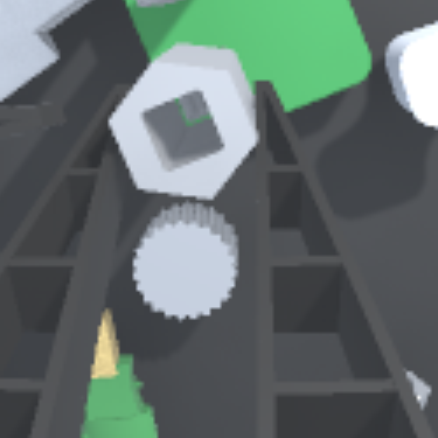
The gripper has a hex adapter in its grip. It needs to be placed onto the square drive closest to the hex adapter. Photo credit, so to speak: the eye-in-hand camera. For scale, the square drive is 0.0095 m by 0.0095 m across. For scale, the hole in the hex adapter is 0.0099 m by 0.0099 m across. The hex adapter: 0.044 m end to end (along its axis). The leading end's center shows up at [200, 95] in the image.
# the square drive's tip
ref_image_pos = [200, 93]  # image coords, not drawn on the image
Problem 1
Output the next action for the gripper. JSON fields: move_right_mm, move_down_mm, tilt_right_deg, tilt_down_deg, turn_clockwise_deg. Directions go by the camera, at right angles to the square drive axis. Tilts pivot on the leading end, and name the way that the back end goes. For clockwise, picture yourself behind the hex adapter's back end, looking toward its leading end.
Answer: {"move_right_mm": -0.1, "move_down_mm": 0.0, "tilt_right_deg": -1, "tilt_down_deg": 0, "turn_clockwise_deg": 0}

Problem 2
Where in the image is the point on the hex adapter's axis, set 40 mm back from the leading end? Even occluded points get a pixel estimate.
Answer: [184, 126]

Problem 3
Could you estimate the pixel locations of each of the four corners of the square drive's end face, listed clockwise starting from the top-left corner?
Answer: [174, 83], [210, 68], [225, 104], [189, 118]

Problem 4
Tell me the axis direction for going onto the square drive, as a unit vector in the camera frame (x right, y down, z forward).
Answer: [0.10, -0.14, 0.98]

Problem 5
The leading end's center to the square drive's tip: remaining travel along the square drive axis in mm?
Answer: Unclear when looking along the axis: about 0 to 13 mm. A side view would help.

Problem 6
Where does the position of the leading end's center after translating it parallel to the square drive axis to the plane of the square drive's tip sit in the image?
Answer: [200, 93]
